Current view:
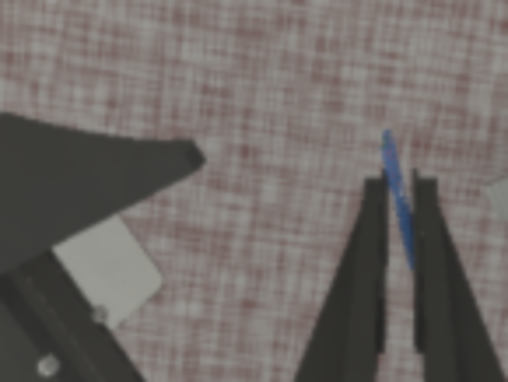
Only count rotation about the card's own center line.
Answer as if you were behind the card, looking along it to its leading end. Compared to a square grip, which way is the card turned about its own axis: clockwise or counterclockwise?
counterclockwise
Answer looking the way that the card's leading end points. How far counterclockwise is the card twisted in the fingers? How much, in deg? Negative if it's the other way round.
13
